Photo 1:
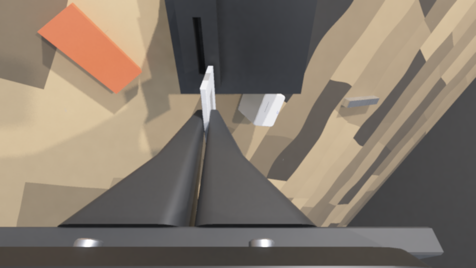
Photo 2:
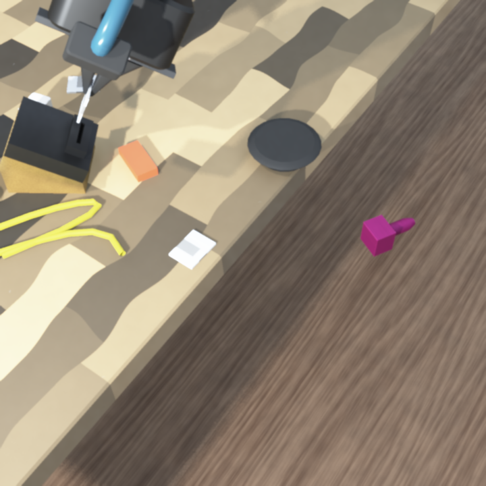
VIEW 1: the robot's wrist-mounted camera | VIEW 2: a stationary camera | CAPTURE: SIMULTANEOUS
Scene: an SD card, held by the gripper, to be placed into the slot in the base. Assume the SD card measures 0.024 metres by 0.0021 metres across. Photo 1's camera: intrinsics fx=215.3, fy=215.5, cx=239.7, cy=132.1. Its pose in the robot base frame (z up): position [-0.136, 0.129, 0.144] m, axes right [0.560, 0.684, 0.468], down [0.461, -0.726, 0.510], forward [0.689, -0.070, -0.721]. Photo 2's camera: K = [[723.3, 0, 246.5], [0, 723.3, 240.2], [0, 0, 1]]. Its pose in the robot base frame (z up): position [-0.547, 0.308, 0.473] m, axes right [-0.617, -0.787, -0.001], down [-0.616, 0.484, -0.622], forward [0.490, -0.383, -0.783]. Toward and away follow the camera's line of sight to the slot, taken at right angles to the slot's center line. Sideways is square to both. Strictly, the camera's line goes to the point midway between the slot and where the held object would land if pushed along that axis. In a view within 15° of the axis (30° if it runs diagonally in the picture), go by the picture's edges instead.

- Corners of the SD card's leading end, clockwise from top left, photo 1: [208, 65], [212, 65], [215, 112], [211, 112]
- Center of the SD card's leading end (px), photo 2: [80, 112]
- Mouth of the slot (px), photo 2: [80, 132]
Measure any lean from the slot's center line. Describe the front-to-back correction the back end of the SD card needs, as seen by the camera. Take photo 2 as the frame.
Leaning away from the camera
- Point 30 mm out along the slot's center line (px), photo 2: [91, 109]
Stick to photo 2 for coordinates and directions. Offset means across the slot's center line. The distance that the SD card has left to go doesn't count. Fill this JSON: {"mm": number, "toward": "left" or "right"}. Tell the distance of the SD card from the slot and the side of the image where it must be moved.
{"mm": 7, "toward": "right"}
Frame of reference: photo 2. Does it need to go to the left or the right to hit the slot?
right
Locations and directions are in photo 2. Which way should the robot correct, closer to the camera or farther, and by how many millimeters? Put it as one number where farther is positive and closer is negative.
-18 mm
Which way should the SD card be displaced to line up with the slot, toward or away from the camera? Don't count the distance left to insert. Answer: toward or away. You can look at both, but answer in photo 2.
toward
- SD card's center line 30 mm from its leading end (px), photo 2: [89, 90]
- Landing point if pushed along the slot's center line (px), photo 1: [213, 87]
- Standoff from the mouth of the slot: 4 mm
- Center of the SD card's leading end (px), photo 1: [212, 90]
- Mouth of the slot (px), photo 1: [199, 48]
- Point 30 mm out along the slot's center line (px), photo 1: [186, 70]
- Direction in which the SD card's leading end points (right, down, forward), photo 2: [-0.43, 0.49, 0.76]
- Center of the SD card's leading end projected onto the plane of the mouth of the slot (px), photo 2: [78, 115]
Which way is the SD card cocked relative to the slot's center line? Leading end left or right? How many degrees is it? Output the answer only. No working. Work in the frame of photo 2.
Right, 1°
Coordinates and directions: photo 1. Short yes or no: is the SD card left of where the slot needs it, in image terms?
No
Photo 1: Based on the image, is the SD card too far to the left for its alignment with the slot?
No
